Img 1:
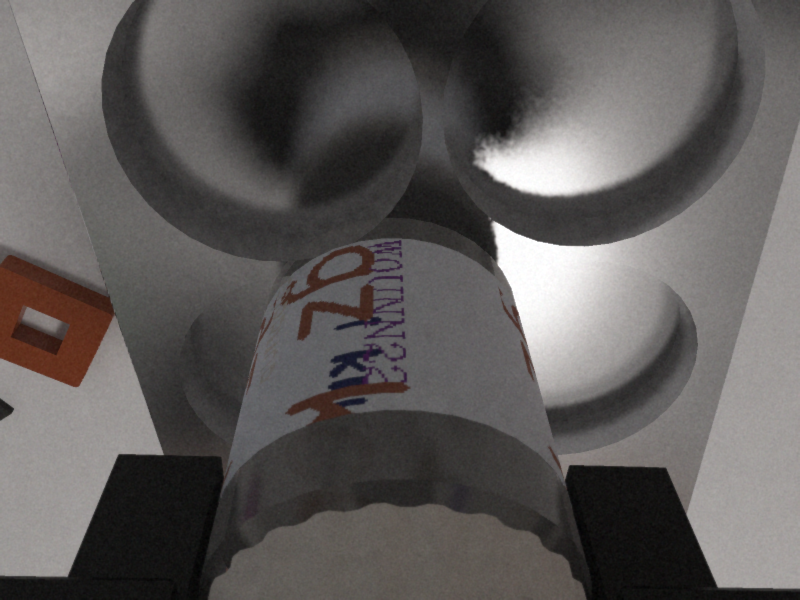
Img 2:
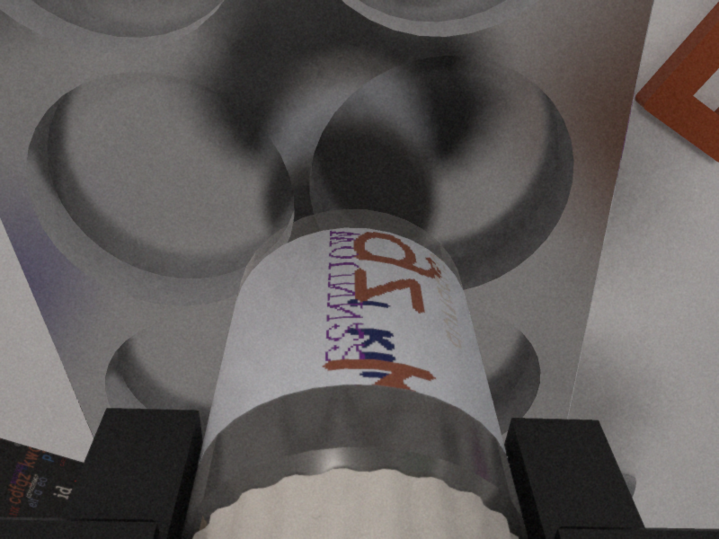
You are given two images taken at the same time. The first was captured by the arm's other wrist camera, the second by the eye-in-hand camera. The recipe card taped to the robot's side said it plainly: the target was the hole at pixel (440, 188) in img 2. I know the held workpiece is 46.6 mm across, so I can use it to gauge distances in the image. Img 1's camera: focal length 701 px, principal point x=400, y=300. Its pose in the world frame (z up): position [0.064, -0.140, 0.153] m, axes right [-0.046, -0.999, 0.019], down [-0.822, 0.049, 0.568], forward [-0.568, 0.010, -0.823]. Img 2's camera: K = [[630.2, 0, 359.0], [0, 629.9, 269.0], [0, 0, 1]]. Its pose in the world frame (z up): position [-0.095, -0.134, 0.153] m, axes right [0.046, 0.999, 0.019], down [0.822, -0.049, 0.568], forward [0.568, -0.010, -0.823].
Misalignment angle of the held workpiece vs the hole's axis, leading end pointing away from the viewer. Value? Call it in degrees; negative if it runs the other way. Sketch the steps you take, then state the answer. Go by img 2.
If it were straight, the held workpiece would be seen about 37° from end-on
It's seen about 37° from end-on
Its tail end leans 37 - 37 = 0°
Final answer: 0
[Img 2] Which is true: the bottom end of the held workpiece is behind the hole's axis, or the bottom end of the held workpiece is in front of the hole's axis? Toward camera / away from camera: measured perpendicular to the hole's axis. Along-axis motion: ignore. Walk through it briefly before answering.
Img 2: leading end at x=351, y=300, hole at x=440, y=188
Img 1: leading end at x=391, y=323, hole at x=305, y=380
Let g be the gap along the axis, d the offset away from img 2's camera, and s the offset to the right in img 2
s ≈ -21.3 mm
In img 2 it looks 17.5 mm out along the axis: 0.48 g + 0.87 d + 0.15 s = 17.5
In img 1 it looks -12.6 mm out along the axis: 0.66 g - 0.71 d + 0.23 s = -12.6
Solving: g = 8.7 mm, d = 19.0 mm
Final answer: behind
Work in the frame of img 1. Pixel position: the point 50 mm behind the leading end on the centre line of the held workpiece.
x=395, y=553
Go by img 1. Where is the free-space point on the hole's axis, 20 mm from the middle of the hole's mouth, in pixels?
x=296, y=449
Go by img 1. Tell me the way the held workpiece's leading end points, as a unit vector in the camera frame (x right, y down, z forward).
[-0.02, -0.57, 0.82]
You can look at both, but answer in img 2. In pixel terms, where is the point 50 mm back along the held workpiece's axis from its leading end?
x=354, y=509
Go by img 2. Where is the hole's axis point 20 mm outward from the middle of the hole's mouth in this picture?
x=455, y=240
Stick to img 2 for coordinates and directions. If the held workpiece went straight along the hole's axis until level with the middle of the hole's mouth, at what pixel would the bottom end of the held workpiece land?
x=350, y=276
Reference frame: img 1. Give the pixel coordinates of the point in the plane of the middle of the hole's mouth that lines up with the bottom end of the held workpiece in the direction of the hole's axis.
x=391, y=296
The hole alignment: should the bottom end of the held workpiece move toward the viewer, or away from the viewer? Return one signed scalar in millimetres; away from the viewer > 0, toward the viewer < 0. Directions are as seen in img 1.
23.4
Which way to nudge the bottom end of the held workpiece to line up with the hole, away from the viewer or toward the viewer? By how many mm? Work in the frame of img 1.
away, 23.4 mm
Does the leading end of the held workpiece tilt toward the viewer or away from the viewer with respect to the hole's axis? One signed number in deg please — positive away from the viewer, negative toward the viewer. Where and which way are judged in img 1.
0
